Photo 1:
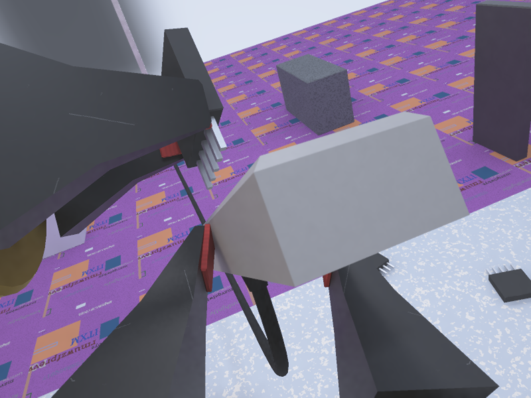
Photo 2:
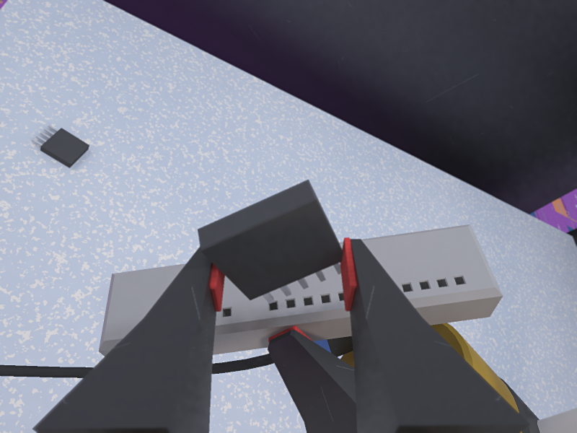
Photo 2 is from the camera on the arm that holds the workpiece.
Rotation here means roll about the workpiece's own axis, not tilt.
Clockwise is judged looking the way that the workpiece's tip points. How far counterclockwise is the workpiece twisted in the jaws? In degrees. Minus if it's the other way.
15
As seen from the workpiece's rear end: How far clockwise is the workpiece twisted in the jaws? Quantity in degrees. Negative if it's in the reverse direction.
-15
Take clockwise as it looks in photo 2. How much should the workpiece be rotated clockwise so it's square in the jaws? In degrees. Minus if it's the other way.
15
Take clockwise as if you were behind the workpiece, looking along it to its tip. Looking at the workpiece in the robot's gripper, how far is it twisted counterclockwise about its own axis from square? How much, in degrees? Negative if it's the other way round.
15
